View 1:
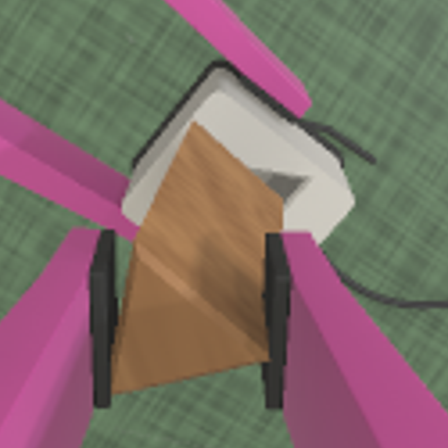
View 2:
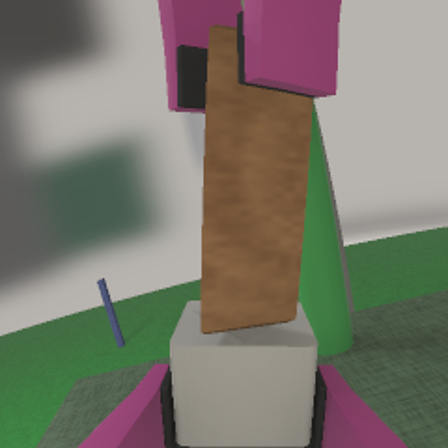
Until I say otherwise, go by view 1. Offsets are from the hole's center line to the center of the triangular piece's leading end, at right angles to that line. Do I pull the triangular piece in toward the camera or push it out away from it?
Push it out away from the camera, 6.2 mm.
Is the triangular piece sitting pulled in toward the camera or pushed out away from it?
Pulled in toward the camera, 6.2 mm.
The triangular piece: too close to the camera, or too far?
Too close
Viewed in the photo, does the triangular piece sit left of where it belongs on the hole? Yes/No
Yes
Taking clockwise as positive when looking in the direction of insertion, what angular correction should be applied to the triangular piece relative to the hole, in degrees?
-34°
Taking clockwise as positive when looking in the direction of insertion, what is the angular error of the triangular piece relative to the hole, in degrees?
34°
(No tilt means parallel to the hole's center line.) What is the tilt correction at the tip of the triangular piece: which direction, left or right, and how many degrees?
Left, 4°
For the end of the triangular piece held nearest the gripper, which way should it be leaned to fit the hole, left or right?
right
